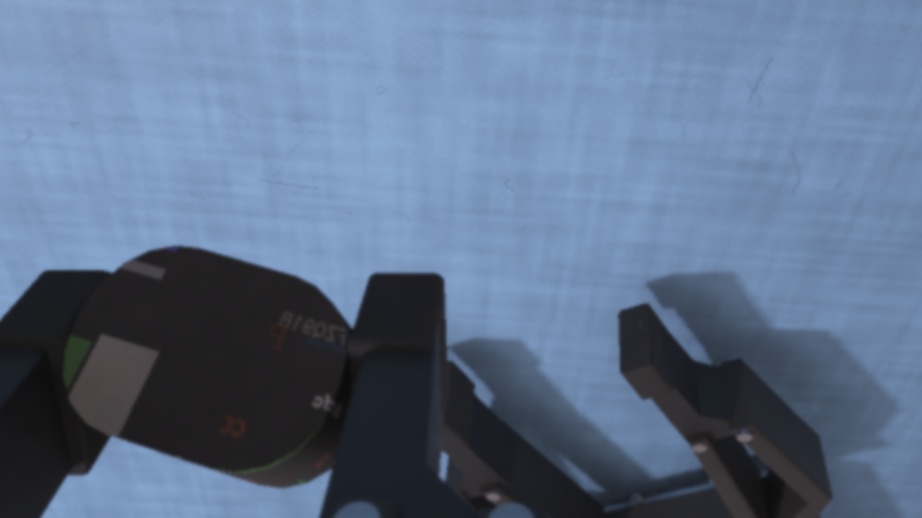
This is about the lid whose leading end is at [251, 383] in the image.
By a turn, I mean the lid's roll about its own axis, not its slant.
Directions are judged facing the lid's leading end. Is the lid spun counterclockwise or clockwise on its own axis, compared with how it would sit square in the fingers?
counterclockwise
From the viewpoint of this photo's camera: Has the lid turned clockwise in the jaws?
yes
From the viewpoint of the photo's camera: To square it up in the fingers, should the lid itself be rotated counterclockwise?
yes
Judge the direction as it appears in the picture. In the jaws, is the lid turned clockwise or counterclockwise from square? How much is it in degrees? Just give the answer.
clockwise, 15°
